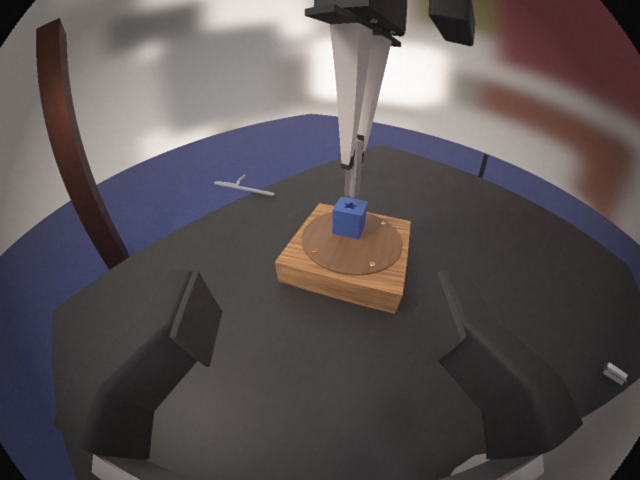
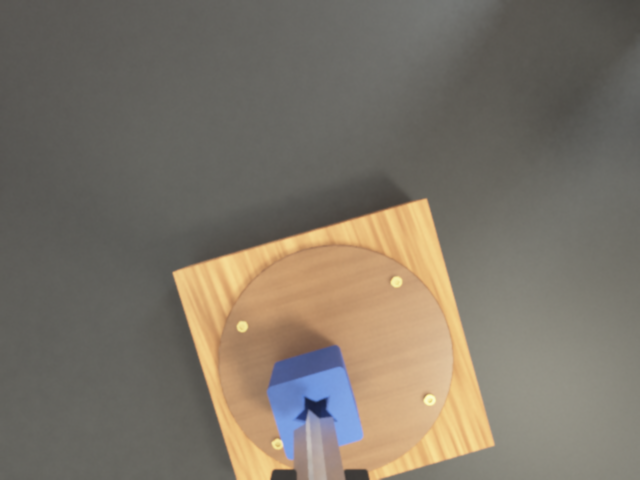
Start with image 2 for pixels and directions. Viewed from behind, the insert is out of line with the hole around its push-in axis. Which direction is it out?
Clockwise
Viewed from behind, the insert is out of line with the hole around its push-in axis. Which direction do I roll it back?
Counterclockwise
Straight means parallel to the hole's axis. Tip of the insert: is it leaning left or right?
Left.
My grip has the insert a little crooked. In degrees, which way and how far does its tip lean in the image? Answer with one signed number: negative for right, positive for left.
2°
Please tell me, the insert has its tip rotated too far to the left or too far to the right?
Too far to the left.
